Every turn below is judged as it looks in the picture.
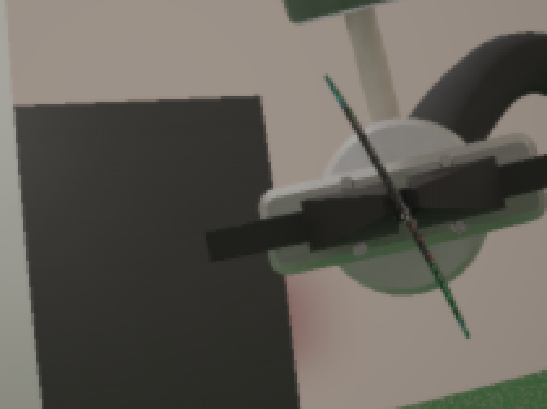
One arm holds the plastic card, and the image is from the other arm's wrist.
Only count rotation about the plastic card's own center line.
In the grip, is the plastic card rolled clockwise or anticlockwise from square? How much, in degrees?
17° anticlockwise
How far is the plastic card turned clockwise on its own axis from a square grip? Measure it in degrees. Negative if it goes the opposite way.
-17
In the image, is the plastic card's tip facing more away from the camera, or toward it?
toward
